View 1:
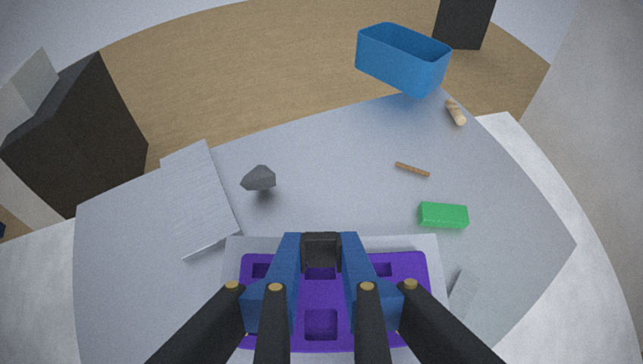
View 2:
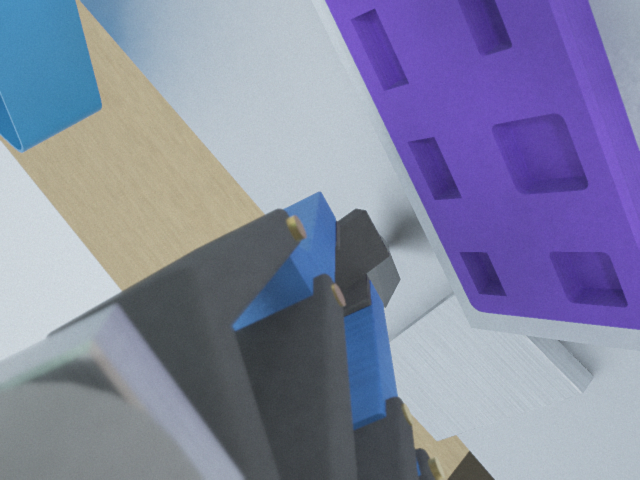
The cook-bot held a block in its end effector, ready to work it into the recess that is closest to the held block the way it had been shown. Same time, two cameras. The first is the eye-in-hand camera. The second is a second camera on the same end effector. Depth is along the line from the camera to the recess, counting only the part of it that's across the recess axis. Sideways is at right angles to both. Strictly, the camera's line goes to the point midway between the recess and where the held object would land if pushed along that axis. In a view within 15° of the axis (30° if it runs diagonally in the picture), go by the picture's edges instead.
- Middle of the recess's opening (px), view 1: (320, 271)
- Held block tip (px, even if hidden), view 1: (320, 263)
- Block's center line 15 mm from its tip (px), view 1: (320, 249)
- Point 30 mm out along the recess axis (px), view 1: (320, 258)
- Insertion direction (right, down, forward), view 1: [-0.01, 0.58, 0.82]
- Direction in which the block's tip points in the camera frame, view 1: [0.01, 0.75, 0.67]
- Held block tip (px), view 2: (373, 231)
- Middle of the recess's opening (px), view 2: (434, 169)
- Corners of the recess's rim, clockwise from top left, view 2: (407, 141), (434, 136), (462, 198), (434, 200)
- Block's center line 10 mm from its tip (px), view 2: (346, 251)
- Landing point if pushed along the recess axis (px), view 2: (445, 168)
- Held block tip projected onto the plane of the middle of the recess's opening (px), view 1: (320, 278)
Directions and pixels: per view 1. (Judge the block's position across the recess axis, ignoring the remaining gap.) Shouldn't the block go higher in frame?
Yes
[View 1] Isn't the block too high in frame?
No
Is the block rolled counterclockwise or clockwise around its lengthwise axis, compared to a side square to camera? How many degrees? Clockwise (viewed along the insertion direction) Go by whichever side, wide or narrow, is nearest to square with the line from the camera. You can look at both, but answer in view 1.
0.0 degrees
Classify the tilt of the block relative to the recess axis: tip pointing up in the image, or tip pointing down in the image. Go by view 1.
Down
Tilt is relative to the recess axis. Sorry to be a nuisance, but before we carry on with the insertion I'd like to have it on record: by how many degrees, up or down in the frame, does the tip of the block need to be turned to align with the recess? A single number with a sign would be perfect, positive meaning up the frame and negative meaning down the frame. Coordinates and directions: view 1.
+13.1°
